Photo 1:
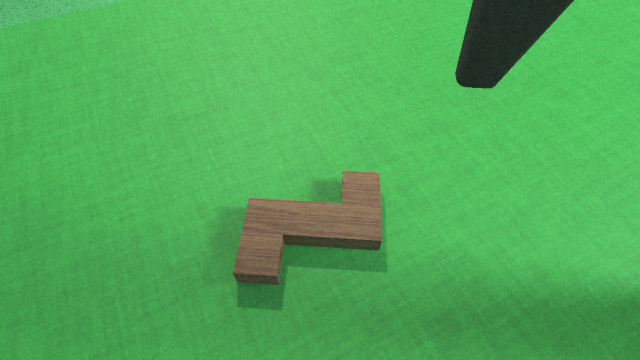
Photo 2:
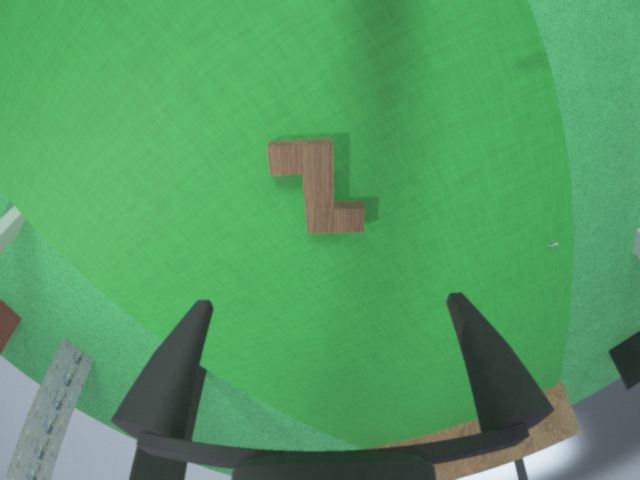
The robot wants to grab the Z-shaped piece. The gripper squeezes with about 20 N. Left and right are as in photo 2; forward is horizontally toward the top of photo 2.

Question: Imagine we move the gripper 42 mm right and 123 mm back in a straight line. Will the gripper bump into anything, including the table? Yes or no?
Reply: No
